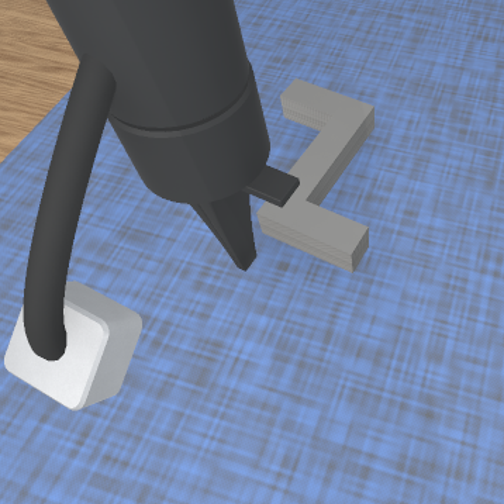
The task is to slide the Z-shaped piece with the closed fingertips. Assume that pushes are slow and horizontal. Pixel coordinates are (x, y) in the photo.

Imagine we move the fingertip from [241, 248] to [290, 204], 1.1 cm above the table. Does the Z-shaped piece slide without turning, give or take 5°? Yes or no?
Yes
